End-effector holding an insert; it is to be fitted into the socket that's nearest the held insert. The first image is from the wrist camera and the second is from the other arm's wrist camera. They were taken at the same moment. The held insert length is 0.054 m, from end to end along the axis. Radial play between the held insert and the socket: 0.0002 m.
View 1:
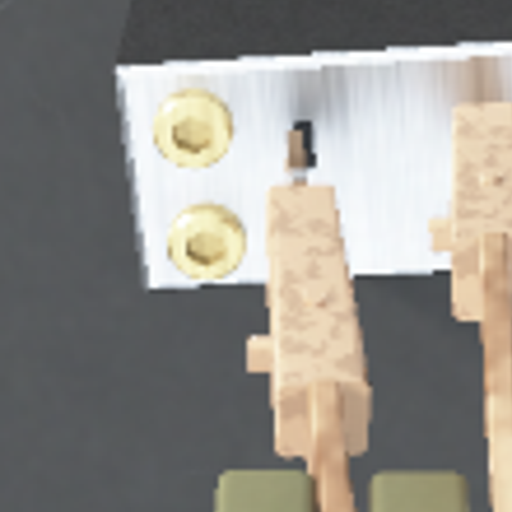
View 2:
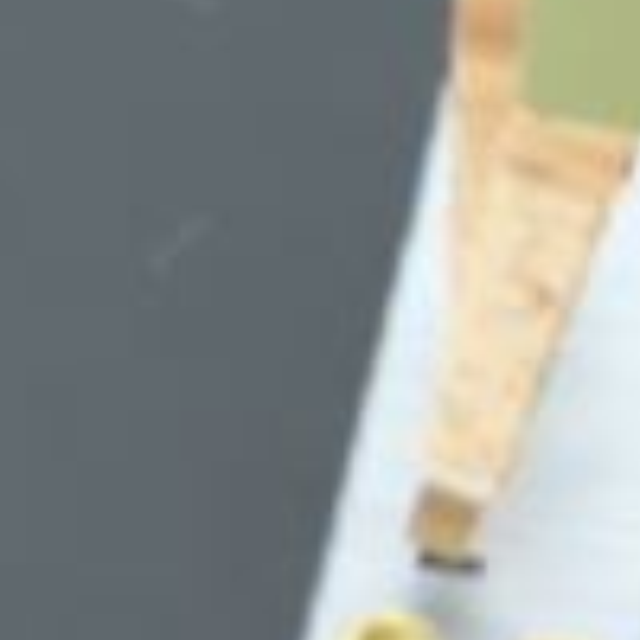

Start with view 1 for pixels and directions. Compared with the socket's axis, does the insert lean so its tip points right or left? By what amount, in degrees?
6.9° left

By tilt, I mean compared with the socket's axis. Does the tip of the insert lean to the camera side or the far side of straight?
It leans to the camera side, by 9.4°.

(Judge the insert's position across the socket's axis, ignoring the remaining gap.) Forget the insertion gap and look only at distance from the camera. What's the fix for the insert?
Move it away from the camera.

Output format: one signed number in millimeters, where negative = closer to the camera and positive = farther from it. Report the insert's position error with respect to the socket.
-0.7

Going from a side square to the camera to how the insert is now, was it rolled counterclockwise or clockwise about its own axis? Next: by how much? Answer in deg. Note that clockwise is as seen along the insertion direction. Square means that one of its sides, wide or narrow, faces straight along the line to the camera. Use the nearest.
6.2° clockwise

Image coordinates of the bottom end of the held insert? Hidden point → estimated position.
[293, 148]

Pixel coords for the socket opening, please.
[304, 145]

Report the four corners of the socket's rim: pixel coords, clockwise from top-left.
[292, 122], [312, 121], [316, 168], [297, 169]

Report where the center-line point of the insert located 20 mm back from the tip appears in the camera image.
[312, 324]

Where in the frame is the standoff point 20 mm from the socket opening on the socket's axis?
[293, 276]

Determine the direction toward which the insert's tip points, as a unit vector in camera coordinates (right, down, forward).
[-0.09, -0.57, 0.81]

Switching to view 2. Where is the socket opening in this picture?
[450, 563]

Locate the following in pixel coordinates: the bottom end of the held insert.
[434, 544]

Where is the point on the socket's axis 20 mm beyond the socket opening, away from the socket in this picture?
[466, 320]

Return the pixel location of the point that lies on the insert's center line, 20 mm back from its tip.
[522, 289]

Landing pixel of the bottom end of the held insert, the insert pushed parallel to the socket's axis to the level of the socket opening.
[433, 570]

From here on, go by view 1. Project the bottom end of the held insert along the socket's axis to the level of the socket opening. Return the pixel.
[294, 135]

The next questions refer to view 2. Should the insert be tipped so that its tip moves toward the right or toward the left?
Its tip should move toward the right.

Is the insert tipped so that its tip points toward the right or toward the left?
Its tip points toward the left.
